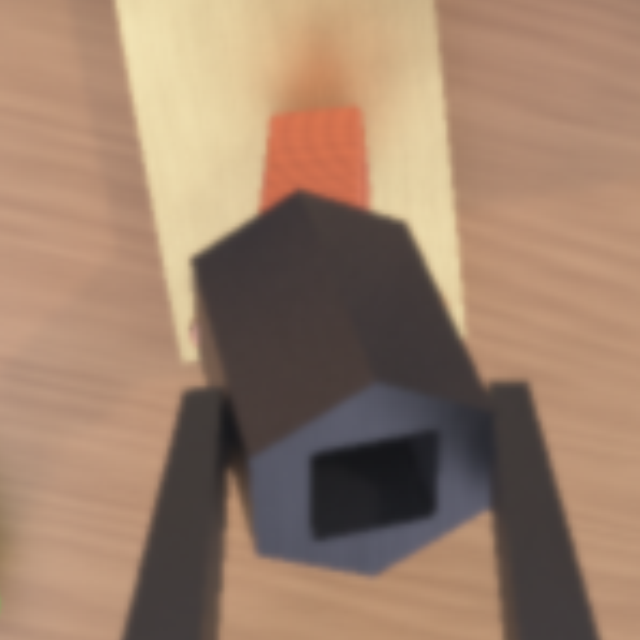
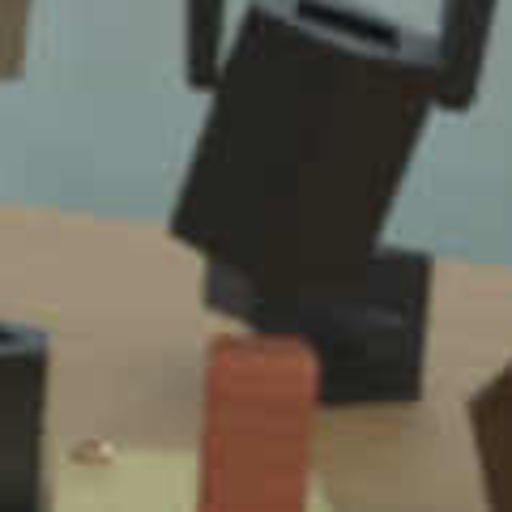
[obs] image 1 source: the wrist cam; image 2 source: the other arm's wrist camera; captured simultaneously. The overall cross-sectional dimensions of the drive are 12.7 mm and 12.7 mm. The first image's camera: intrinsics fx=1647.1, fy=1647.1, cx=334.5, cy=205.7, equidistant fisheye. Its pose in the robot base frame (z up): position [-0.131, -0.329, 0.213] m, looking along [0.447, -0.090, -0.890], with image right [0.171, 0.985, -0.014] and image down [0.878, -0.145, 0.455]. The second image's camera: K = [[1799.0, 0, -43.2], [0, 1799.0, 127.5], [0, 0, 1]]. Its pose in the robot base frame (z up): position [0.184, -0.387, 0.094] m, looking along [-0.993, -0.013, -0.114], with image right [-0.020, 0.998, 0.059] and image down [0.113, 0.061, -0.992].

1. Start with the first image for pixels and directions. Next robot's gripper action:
Tilt the gripped adapter's tail end 16 degrees left and 10 degrees closer to the camera, pivoting on its leading end. Twist it 5 degrees counterclockwise, as seen from its tail end. Move the gripped adapter 1 mm right and 5 mm farther from the camera. Then push it straight on.
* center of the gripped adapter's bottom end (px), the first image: x=300, y=286
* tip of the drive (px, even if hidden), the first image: x=313, y=278
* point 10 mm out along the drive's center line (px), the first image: x=311, y=322
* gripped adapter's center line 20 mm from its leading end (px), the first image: x=346, y=409
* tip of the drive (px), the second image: x=262, y=344
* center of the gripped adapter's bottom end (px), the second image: x=261, y=247
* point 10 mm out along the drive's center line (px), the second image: x=269, y=265
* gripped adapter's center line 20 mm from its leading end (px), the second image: x=315, y=104
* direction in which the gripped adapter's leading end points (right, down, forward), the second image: [-0.28, 0.90, 0.33]
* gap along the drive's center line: 11 mm
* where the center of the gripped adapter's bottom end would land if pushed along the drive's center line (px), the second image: x=254, y=334
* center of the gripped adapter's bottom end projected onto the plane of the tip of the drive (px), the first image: x=303, y=238
